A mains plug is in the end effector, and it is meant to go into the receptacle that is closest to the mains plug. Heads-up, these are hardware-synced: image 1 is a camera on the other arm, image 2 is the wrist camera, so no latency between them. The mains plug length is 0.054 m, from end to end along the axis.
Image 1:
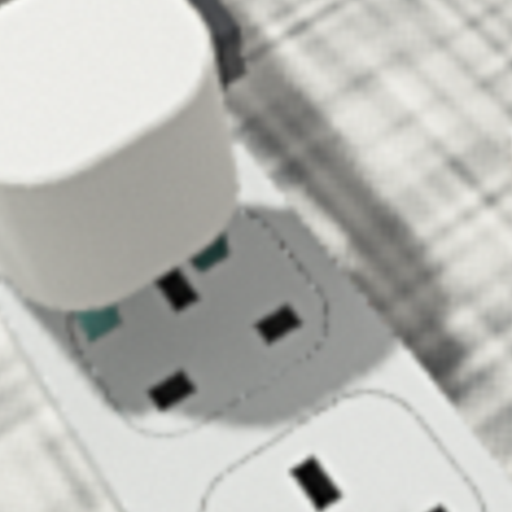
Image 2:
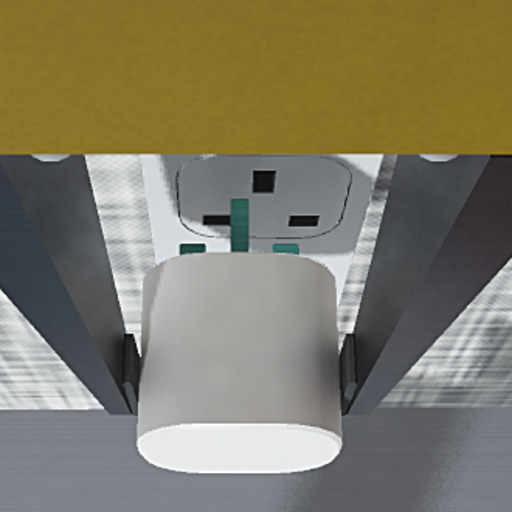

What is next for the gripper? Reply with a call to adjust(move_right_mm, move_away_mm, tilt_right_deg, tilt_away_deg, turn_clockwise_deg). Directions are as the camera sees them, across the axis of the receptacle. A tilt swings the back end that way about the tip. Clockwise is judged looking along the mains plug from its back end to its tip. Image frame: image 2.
adjust(5.5, 10.6, 0, 0, 1)
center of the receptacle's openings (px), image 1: (197, 317)
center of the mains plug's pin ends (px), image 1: (127, 254)
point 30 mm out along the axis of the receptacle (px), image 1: (172, 226)
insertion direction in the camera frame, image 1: [0.12, 0.65, 0.75]
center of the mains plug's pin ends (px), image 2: (239, 225)
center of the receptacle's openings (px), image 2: (262, 200)
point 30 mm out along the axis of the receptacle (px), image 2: (263, 312)
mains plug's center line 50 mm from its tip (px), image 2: (239, 434)
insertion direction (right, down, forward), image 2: [0.00, -0.96, 0.29]
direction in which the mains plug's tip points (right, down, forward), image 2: [0.00, -0.96, 0.29]
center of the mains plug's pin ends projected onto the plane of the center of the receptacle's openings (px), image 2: (239, 174)
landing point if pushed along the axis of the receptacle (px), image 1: (139, 293)
